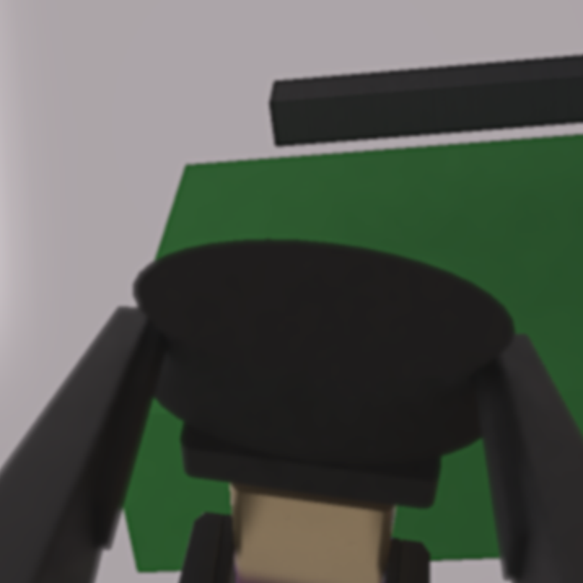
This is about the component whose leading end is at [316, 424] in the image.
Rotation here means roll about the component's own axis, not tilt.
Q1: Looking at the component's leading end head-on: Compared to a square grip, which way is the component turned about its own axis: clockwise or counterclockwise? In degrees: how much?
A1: Counterclockwise, 4 deg
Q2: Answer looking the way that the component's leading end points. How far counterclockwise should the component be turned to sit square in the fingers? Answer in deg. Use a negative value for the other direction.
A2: +4
